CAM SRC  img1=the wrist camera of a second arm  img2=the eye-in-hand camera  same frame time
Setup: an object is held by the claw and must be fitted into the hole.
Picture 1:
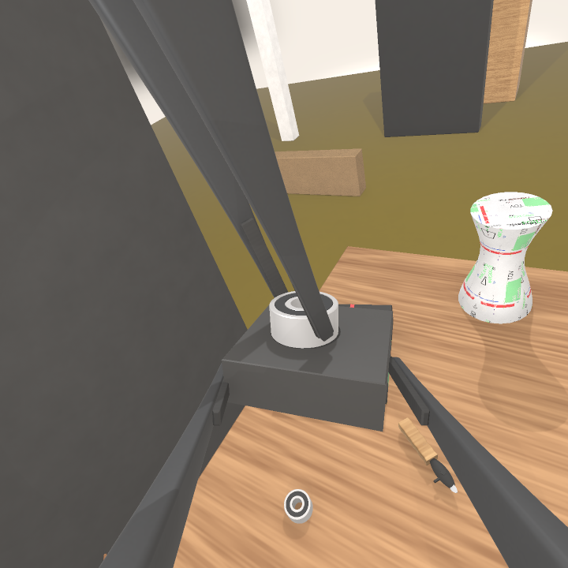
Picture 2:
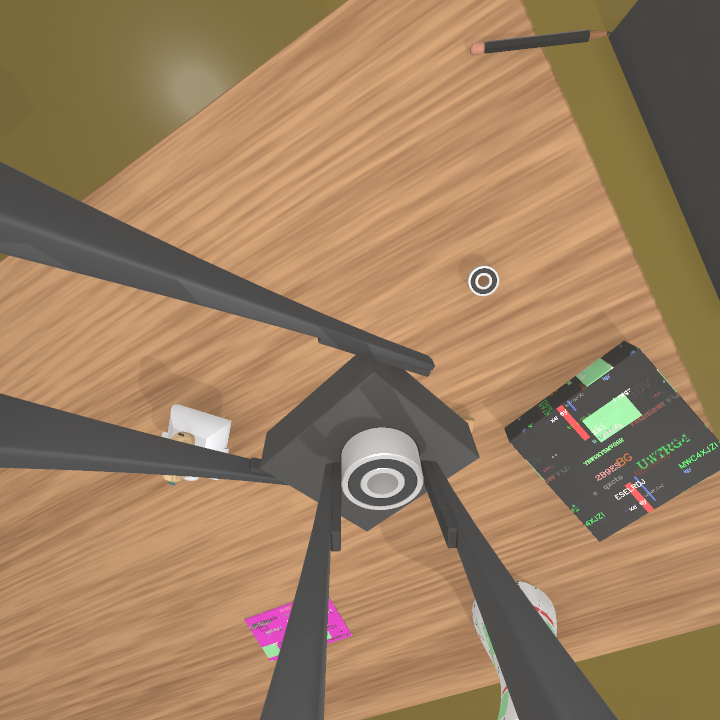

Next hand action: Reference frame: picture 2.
It's lined up and straight, so push it straight in.

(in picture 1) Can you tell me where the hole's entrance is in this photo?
(305, 330)

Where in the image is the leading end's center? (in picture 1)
(304, 330)

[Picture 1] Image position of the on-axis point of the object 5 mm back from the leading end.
(304, 317)

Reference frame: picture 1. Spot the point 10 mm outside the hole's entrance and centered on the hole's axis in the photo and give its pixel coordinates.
(304, 304)

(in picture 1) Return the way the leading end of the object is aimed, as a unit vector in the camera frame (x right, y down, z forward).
[0.05, 0.93, 0.35]

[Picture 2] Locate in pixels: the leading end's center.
(379, 456)

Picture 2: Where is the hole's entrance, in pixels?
(380, 457)

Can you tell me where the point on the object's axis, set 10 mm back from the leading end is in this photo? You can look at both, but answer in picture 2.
(382, 482)

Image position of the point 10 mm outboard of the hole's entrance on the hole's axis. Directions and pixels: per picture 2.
(382, 482)

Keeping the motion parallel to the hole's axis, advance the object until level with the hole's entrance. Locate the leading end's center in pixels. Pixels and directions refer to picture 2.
(379, 455)

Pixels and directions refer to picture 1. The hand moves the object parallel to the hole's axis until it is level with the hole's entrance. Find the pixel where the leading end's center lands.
(304, 331)
